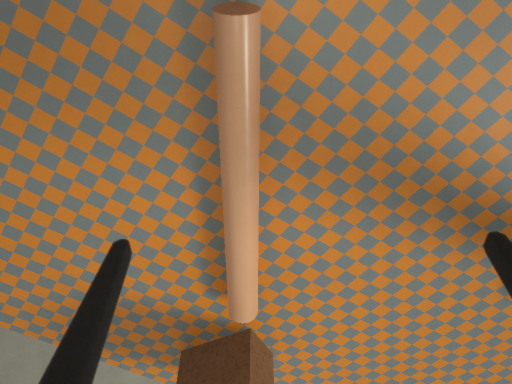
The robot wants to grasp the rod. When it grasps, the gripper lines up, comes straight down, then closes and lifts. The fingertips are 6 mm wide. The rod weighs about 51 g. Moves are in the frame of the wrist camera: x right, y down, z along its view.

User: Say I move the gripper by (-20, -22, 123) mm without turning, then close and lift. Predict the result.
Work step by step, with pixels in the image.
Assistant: Open fingertips: (158, 175) and (322, 171)
Their height above the table: 9 mm
Way in: clear.
The fingers overlap it by 10 mm from their tips.
Width at the pads: 19 mm
Once gripped, the pads press on it head-on.
Weight: about 51 g
Center of mass: (240, 196), 15 mm horizontally from the middle of where it's gripped
The pads can hold that.
Answer: It's held firmly, and lifts cleanly.
